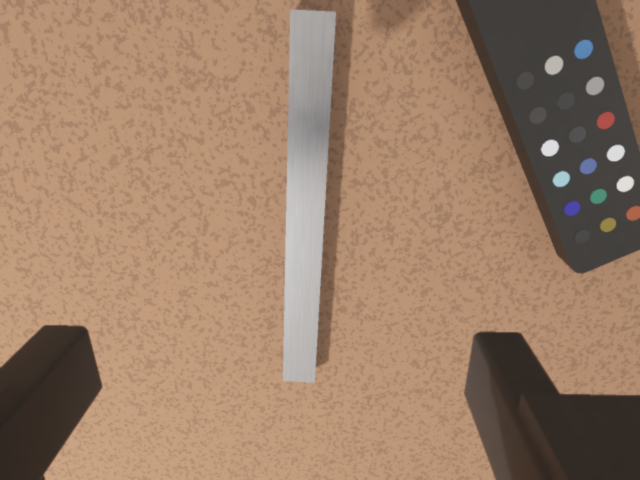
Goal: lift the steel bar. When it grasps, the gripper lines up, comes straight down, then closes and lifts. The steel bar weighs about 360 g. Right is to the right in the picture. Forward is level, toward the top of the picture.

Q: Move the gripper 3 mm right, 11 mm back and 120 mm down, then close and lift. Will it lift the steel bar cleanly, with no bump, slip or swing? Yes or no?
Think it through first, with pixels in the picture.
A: Open fingertips: [225, 218] and [403, 219]
Their height above the table: 7 mm
Way in: clear.
The fingers overlap it by 5 mm from their tips.
Width at the pads: 19 mm
Once gripped, the pads press on it head-on.
Weight: about 360 g
Center of mass: [305, 224], 3 mm horizontally from the middle of where it's gripped
The pads can hold that.
Answer: Yes
